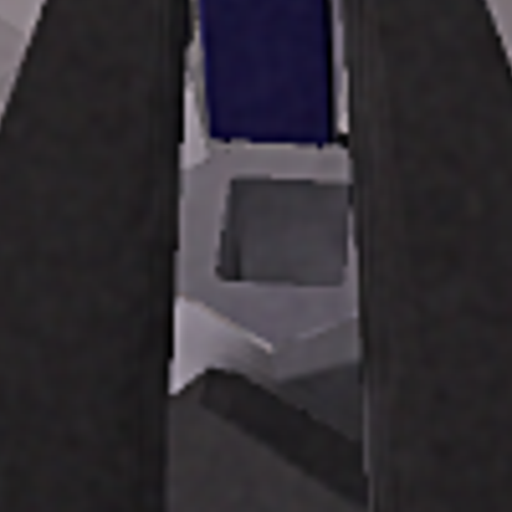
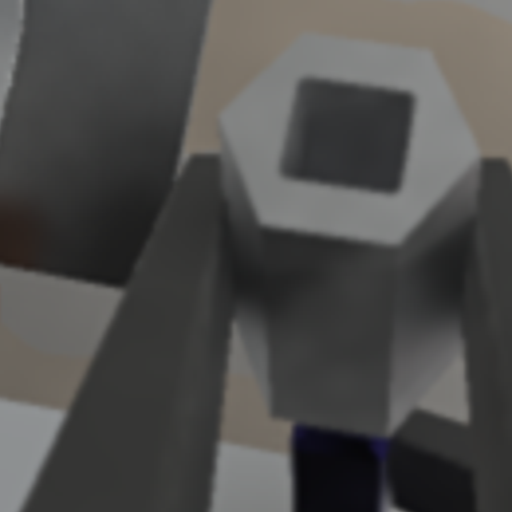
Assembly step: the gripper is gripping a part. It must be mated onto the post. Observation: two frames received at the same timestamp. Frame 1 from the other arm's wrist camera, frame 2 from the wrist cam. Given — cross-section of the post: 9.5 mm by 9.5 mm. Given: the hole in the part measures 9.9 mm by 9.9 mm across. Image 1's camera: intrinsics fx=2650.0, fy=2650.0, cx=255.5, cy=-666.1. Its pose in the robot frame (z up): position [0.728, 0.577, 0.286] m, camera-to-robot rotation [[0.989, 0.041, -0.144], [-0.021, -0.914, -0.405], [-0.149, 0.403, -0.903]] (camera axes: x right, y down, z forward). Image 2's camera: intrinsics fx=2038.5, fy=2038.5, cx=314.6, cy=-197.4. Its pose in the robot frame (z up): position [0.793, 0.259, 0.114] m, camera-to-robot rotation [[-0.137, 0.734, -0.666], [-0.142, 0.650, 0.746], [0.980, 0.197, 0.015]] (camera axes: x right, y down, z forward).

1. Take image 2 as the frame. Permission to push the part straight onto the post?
Yes. It's lined up and straight, so push it straight on.
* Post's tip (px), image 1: [278, 106]
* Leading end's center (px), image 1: [285, 230]
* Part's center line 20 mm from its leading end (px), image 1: [294, 394]
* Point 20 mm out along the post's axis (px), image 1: [288, 281]
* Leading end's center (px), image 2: [346, 336]
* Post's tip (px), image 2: [344, 403]
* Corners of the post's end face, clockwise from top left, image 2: [311, 360], [390, 373], [377, 447], [297, 434]
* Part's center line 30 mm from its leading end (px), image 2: [348, 160]
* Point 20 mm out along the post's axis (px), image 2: [344, 302]
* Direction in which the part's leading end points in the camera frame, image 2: [0.01, 0.67, 0.74]
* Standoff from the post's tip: 13.9 mm
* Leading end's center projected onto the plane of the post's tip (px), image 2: [345, 404]
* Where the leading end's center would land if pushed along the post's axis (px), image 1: [278, 107]
